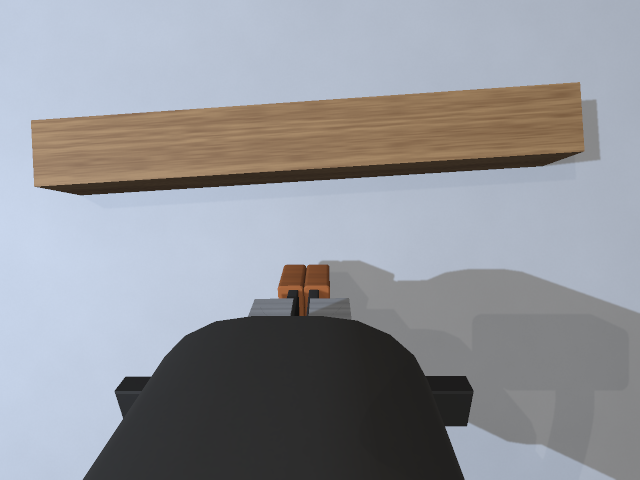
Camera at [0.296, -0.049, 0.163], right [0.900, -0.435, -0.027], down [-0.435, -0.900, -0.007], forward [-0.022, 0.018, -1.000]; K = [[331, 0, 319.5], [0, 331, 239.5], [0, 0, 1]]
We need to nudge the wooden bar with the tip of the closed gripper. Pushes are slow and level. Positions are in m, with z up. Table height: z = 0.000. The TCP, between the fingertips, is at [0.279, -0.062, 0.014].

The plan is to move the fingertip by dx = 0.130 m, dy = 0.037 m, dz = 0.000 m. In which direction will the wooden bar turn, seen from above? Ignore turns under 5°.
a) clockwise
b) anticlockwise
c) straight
b
